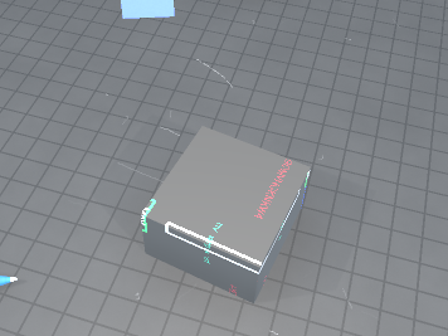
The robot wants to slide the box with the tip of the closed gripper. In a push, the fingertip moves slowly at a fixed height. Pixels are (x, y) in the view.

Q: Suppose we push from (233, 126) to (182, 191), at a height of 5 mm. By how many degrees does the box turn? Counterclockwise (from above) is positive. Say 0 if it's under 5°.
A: 38
